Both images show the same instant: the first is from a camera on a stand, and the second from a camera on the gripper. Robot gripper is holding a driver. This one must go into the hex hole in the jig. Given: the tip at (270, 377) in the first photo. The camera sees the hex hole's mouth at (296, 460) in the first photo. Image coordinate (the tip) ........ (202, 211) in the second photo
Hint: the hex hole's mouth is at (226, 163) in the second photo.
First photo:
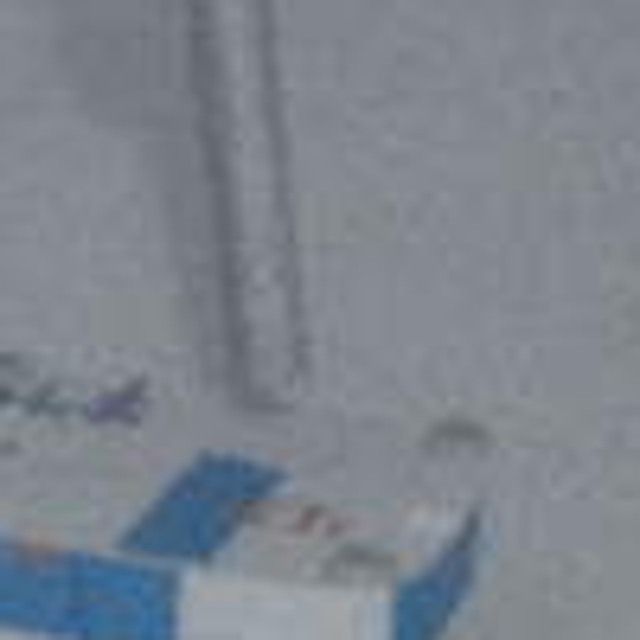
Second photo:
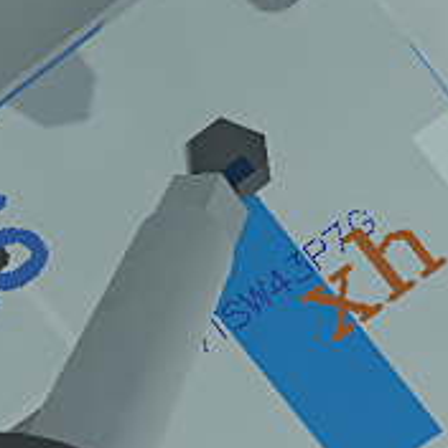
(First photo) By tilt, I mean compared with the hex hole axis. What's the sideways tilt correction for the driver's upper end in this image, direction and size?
Right, 9.2°
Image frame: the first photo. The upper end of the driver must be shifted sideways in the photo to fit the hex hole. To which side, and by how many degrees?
Right, 9.2°
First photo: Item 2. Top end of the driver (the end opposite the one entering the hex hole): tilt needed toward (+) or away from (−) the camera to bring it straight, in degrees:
1.6°
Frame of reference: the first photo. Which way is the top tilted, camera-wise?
Away from the camera.
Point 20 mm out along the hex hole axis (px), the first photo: (307, 271)
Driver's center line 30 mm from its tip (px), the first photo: (237, 88)
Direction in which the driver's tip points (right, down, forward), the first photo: [0.14, 0.96, 0.23]
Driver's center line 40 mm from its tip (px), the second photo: (108, 413)
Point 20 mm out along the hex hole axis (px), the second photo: (221, 215)
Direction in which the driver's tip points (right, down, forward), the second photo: [0.16, -0.30, 0.94]
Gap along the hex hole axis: 8.6 mm
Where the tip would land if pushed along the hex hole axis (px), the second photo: (205, 189)
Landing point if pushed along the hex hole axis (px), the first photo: (265, 457)
